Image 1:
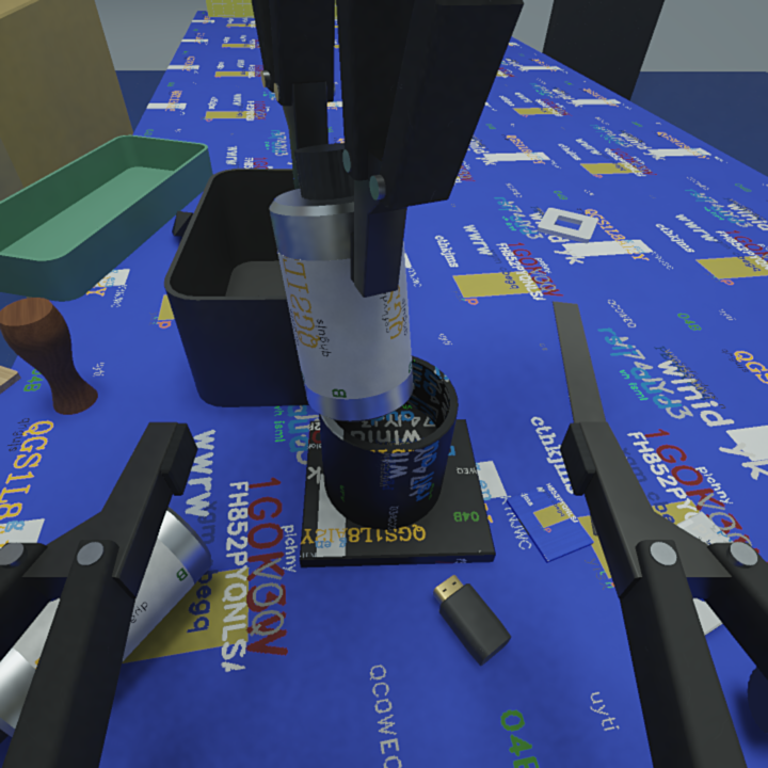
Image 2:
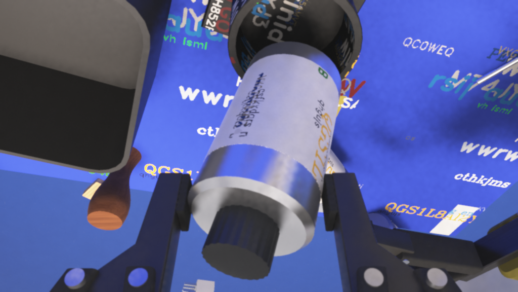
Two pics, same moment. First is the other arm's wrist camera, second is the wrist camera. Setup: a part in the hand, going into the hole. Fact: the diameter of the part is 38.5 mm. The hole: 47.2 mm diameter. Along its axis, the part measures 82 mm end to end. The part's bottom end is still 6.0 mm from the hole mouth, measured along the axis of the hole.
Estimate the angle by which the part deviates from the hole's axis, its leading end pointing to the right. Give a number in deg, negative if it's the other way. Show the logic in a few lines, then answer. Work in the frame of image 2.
Leading end at [294, 80]
50 mm back along its center line: [264, 173]
If it were straight, that would be at [303, 174]
The difference has a component of 39.0 px to the left
At about 3.11 px/mm, that's 39.0 / 3.11 = 12.5 mm
Its tail end leans asin(12.5 / 50) = 14° that way, so its leading end points to the right
Answer: 14
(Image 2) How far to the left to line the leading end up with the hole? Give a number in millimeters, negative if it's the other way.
-1.5
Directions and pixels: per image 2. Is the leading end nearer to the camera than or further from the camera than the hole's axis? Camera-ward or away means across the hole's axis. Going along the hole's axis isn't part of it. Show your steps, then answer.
Image 2: leading end at [294, 80], hole at [294, 48]
Image 1: leading end at [360, 393], hole at [388, 396]
Let g be the gap along the axis, d the offset away from image 2's camera, and s the offset to the right in image 2
s ≈ -1.5 mm
In image 2 it looks 12.8 mm out along the axis: 0.53 g + 0.85 d + 0.01 s = 12.8
In image 1 it looks 0.3 mm out along the axis: 0.7 g - 0.42 d - 0.58 s = 0.3
Solving: g = 6.0 mm, d = 11.3 mm
Answer: Further
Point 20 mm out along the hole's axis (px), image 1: [390, 356]
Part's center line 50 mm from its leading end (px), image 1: [343, 259]
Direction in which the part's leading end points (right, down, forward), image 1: [0.09, 0.85, 0.52]
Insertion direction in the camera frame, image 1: [-0.04, 0.72, 0.70]
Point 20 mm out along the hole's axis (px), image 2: [297, 77]
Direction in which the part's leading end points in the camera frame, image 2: [0.25, -0.70, 0.66]
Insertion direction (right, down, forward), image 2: [0.00, -0.71, 0.70]
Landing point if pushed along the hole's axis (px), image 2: [293, 72]
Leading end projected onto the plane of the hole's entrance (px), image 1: [360, 405]
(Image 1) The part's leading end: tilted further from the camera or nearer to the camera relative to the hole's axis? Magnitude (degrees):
Nearer, 13°
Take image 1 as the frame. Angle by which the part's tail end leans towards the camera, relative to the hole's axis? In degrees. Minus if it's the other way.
-13
